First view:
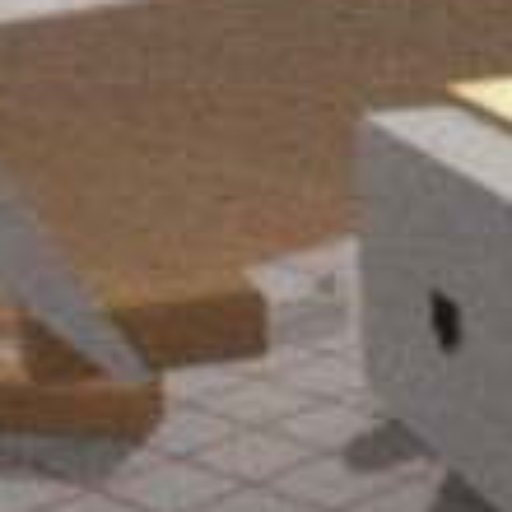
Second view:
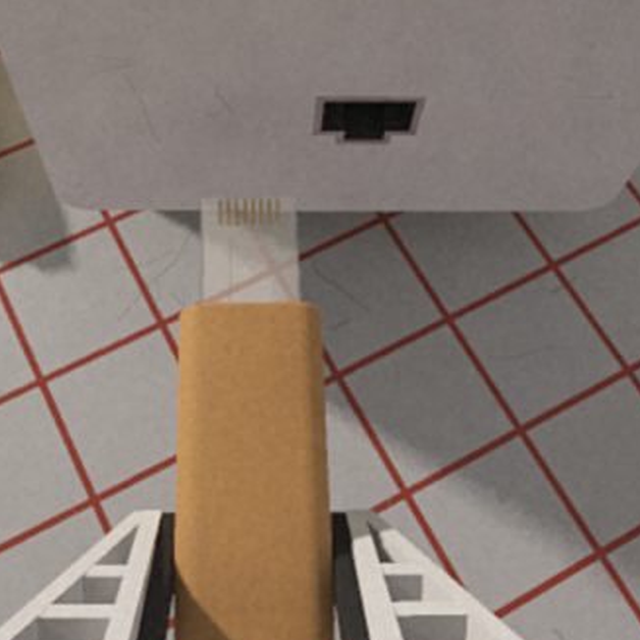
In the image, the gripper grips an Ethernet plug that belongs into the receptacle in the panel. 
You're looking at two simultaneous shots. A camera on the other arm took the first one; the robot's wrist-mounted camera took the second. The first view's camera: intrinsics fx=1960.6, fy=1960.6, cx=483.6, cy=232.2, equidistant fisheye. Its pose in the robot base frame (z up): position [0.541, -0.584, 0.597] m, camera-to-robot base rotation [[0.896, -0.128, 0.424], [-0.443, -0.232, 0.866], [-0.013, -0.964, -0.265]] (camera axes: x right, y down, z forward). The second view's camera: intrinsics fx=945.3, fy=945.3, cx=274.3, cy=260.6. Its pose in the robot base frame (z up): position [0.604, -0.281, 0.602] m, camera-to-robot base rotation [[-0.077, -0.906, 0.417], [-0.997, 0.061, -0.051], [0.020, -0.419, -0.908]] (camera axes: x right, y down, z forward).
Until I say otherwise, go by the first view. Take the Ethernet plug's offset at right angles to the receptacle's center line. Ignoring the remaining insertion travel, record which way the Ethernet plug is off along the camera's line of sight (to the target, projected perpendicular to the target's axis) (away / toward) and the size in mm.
Away, 15 mm
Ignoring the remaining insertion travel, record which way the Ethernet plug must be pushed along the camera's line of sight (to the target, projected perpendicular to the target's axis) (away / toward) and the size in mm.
Toward, 15 mm
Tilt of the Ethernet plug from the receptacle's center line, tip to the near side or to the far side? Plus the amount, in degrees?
1° to the far side
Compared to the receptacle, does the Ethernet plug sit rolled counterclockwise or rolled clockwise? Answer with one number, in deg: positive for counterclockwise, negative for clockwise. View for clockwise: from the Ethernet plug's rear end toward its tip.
0
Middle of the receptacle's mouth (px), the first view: (446, 318)
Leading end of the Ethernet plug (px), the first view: (338, 302)
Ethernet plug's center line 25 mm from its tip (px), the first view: (198, 321)
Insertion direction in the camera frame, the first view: [0.92, -0.11, 0.36]
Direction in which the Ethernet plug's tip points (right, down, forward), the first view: [0.92, -0.11, 0.38]
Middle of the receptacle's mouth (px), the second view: (367, 116)
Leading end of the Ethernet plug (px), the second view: (249, 208)
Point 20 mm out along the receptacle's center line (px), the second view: (375, 252)
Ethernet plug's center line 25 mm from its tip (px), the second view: (251, 401)
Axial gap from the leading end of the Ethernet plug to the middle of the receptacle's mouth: 14 mm
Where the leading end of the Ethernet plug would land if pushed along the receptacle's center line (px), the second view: (249, 115)
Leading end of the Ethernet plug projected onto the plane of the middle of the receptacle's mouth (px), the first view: (413, 292)
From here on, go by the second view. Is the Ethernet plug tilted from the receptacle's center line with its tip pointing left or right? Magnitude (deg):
1° left
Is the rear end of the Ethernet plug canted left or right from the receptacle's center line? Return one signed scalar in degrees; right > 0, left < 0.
1
